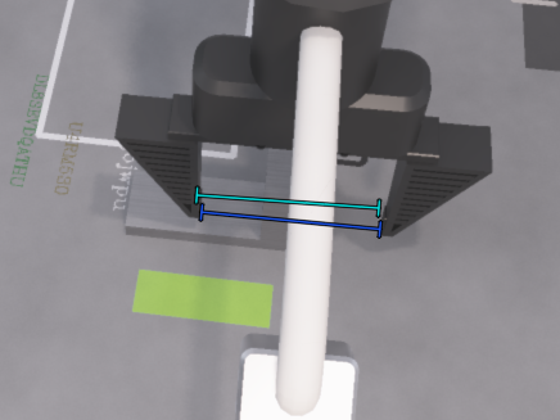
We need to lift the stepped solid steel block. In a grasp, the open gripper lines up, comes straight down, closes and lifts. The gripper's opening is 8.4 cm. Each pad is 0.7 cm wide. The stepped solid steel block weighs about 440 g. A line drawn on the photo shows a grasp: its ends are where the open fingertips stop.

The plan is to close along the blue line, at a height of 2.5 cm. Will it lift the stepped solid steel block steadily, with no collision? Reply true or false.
true
